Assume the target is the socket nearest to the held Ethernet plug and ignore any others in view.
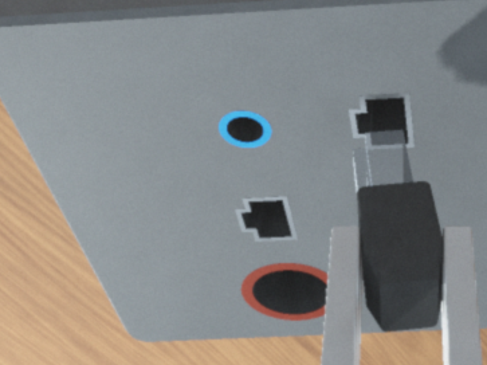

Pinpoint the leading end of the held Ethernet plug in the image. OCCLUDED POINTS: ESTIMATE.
(384, 156)
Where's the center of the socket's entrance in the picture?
(387, 122)
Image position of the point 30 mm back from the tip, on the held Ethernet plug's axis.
(405, 285)
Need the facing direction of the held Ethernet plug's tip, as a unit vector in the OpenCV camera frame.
[-0.12, -0.53, 0.84]
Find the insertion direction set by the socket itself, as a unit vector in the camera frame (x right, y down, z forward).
[0.00, -0.65, 0.76]
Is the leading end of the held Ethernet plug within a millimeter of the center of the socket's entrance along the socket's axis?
No
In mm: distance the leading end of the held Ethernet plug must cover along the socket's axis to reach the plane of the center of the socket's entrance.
7.7 mm
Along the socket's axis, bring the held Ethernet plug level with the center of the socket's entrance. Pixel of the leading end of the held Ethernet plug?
(385, 125)
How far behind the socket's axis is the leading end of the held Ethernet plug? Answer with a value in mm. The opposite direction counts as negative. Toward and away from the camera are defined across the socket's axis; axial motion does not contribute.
1.0
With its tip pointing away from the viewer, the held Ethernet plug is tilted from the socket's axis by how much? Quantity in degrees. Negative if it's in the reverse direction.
9
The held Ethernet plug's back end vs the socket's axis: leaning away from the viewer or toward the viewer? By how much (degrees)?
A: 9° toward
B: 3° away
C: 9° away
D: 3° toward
A
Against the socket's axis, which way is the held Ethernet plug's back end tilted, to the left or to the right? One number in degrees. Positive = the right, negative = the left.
7
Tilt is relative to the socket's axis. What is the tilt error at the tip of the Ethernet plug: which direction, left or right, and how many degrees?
Left, 7°
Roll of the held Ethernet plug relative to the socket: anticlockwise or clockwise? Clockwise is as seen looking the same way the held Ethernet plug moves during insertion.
Clockwise
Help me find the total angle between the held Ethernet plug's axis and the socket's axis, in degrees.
11°
